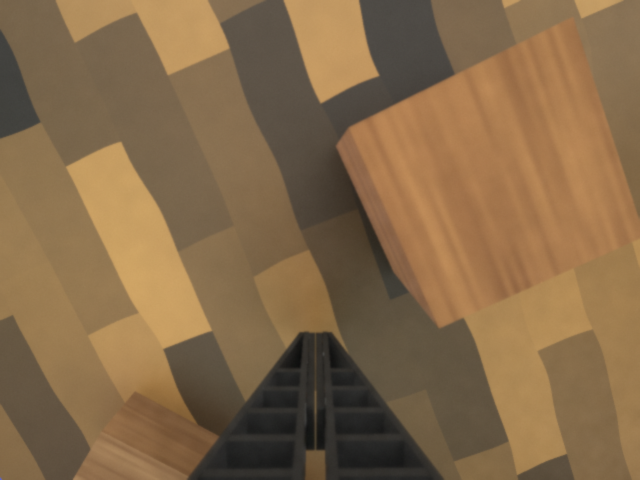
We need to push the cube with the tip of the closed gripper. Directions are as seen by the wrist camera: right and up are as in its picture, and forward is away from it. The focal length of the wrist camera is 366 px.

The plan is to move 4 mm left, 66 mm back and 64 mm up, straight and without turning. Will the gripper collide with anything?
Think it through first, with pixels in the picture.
Path of the gripper's tip: (315, 347) to (288, 71)
Height above the table: 10 mm to 63 mm
Nothing is in the way.
Answer: No
